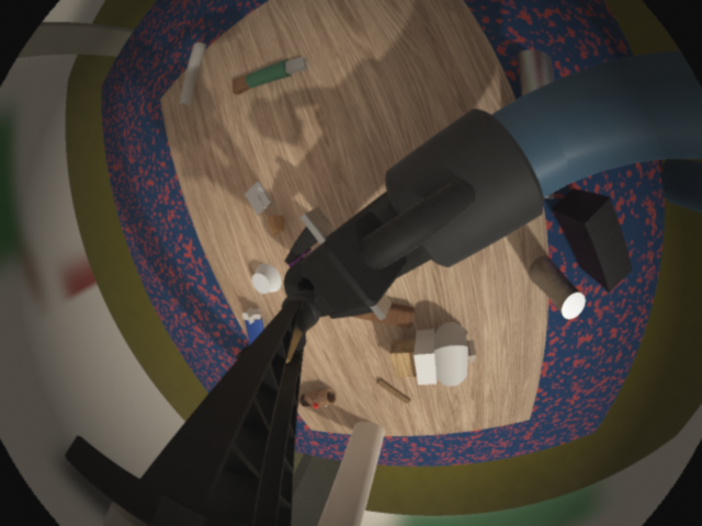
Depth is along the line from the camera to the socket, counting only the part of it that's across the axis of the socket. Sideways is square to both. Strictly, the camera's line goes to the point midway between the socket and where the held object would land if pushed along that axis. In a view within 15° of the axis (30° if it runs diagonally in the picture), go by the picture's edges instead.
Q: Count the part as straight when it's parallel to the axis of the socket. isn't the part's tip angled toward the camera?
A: no

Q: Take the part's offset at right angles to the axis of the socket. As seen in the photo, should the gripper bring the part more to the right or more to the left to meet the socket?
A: It should bring it more to the left.

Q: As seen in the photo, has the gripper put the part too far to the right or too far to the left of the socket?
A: It has put it too far to the right.

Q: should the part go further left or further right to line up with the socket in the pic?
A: further left

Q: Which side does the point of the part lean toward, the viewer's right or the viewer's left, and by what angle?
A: The viewer's left, 7°
